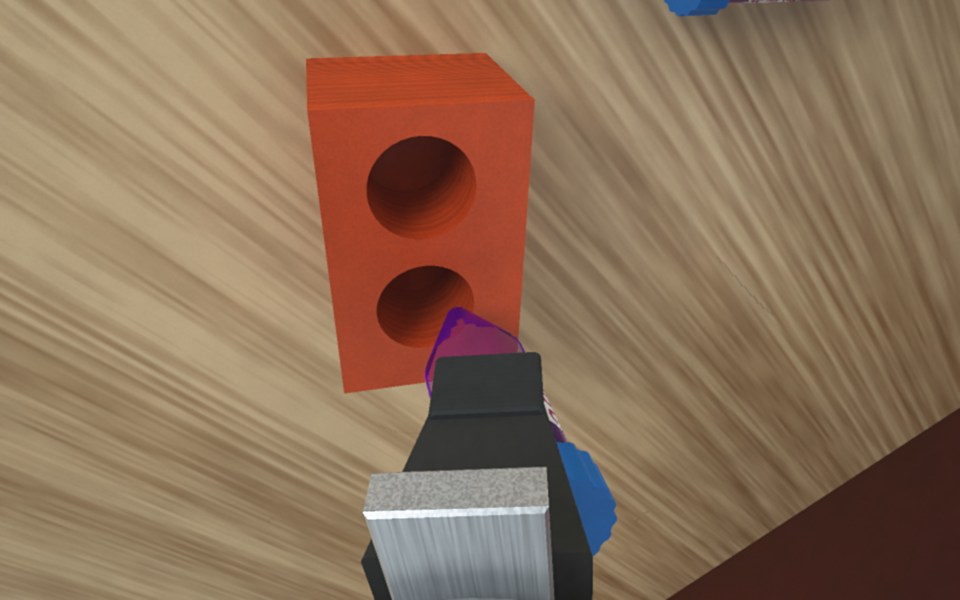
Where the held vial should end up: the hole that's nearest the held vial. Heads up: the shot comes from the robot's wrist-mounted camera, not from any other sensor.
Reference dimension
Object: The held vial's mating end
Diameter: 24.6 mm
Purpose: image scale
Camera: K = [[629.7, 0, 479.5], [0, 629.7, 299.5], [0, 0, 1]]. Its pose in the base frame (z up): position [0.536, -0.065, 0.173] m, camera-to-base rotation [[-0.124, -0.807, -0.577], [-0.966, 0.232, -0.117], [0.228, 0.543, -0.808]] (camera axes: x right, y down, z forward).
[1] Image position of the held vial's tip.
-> (457,316)

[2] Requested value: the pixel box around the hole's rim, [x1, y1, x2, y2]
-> [376, 265, 473, 347]

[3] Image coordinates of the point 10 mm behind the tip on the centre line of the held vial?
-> (465,338)

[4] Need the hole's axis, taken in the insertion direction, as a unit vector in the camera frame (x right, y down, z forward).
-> [-0.23, -0.54, 0.81]

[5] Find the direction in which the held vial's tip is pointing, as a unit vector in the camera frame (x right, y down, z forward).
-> [-0.23, -0.54, 0.81]

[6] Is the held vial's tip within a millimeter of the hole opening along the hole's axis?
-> no

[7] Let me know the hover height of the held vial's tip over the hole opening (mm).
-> 6.9

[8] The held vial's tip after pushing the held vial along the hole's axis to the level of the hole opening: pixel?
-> (452,302)

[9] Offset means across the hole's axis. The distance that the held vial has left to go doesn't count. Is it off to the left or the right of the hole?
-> right

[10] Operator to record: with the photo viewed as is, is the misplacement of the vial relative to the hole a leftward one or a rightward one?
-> Rightward

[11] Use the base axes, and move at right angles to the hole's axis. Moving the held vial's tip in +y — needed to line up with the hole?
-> yes

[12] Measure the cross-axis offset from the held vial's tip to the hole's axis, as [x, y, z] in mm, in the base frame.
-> [0.1, 7.4, 0.0]

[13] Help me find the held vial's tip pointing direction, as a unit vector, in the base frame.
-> [0.00, 0.00, -1.00]
